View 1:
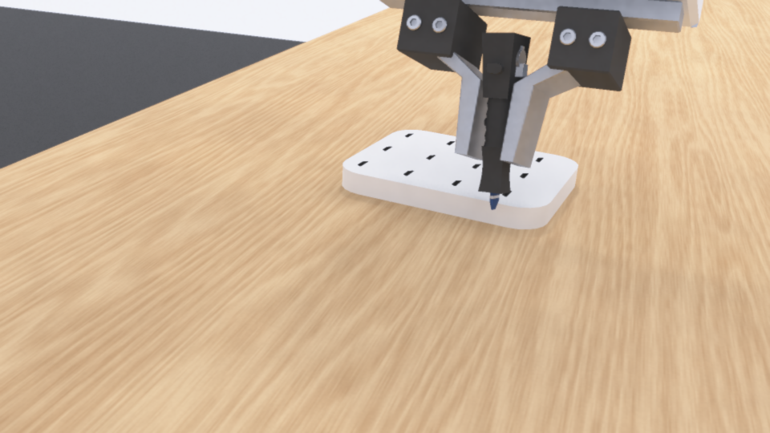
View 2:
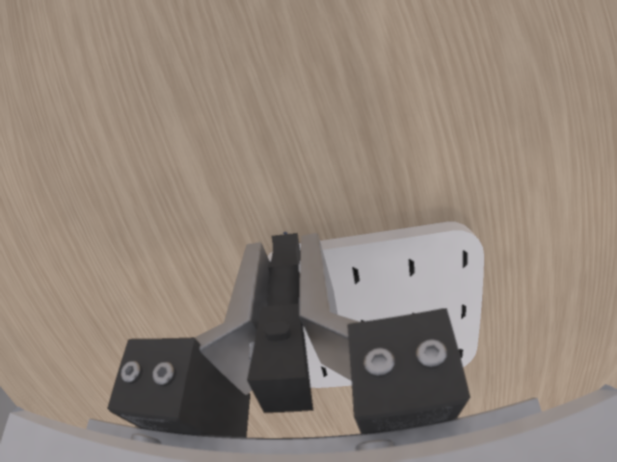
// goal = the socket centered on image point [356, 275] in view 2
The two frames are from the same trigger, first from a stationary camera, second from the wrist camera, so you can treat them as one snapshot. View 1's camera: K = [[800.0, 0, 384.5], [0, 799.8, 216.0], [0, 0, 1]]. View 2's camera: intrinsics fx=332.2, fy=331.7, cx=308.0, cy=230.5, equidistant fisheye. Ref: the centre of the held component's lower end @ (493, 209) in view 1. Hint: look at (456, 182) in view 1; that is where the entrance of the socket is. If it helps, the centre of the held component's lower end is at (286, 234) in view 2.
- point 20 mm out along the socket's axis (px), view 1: (461, 123)
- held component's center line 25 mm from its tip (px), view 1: (499, 126)
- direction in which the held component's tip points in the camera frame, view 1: [-0.06, 0.99, 0.14]
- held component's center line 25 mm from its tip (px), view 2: (284, 295)
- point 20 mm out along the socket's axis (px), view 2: (357, 314)
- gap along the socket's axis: 0.3 mm
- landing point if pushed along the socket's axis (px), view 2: (287, 234)
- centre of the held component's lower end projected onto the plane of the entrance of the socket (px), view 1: (492, 210)
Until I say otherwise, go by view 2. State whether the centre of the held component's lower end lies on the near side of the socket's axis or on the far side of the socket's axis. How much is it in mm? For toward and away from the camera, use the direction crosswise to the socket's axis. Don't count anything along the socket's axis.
9.7 mm to the near side
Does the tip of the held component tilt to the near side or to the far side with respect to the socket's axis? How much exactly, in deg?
10.6° to the near side
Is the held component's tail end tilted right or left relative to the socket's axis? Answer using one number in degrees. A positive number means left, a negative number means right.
-9.8
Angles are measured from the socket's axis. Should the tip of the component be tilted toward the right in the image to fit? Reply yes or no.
yes
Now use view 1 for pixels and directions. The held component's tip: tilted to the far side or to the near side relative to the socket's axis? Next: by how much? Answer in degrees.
14.3° to the near side
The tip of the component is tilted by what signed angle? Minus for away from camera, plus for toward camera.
+14.3°
